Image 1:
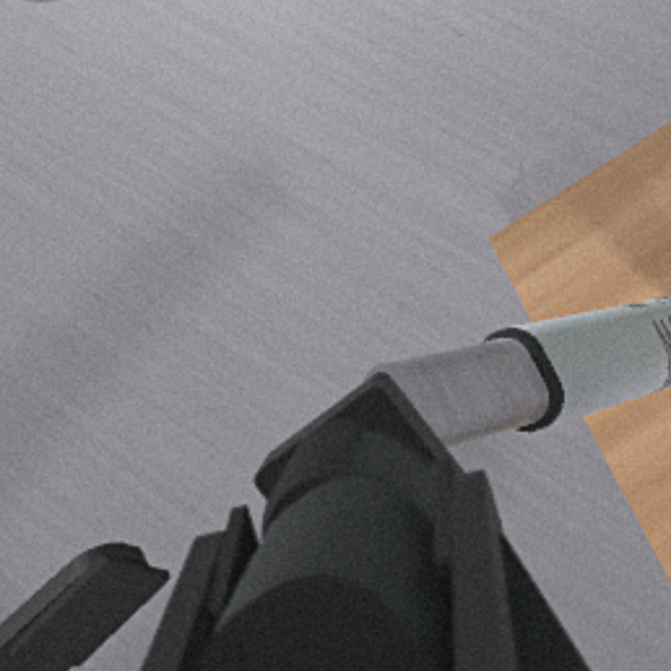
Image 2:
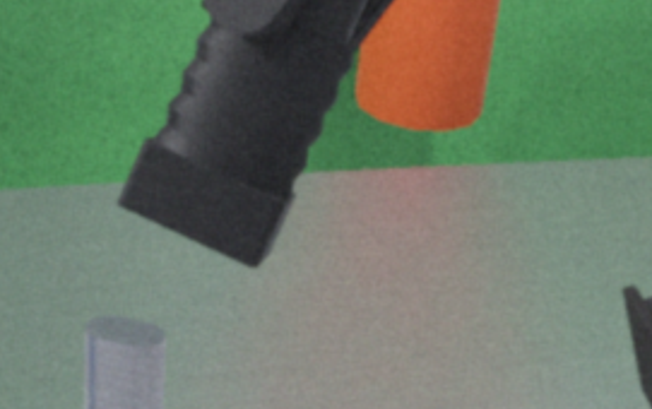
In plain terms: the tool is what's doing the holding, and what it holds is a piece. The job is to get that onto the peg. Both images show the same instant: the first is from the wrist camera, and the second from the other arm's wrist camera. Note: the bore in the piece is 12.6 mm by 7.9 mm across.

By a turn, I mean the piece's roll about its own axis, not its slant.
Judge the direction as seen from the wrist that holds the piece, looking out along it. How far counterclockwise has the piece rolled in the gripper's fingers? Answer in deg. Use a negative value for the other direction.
23
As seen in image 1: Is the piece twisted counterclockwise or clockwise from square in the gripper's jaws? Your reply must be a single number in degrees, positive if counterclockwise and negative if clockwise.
23
